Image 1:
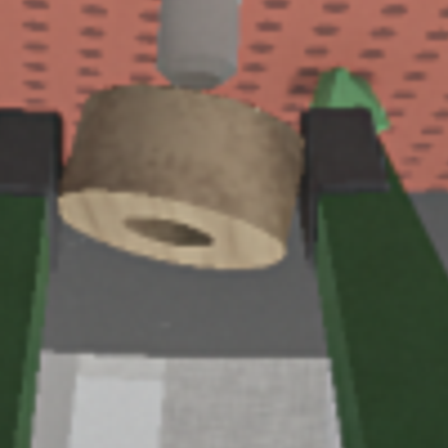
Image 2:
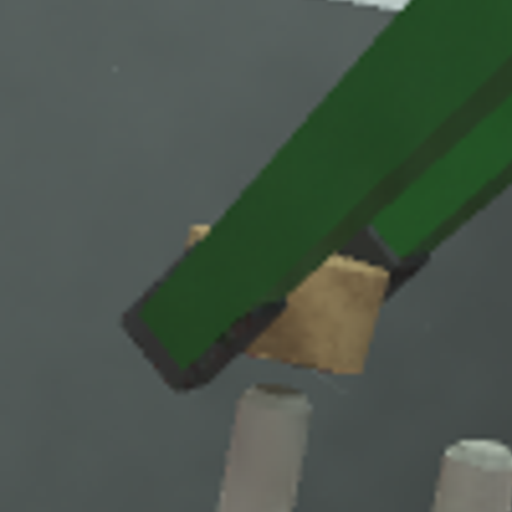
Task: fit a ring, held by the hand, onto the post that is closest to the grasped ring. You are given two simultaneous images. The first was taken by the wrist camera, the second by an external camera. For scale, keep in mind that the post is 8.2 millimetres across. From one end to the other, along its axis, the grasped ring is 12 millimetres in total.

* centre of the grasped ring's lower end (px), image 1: (194, 128)
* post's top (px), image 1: (195, 80)
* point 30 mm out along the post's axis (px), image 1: (173, 367)
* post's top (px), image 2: (278, 390)
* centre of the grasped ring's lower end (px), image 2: (262, 349)
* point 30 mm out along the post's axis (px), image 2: (329, 131)
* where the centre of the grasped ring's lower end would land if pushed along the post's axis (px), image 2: (255, 384)
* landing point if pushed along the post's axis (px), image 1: (197, 90)
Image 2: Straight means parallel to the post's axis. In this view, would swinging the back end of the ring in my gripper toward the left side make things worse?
No
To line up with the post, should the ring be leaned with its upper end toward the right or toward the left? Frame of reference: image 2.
Its upper end should be leaned toward the left.
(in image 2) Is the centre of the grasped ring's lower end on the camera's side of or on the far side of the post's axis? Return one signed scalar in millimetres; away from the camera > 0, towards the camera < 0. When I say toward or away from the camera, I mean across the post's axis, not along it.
1.0
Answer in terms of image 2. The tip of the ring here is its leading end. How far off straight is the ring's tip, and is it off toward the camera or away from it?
8°, toward the camera
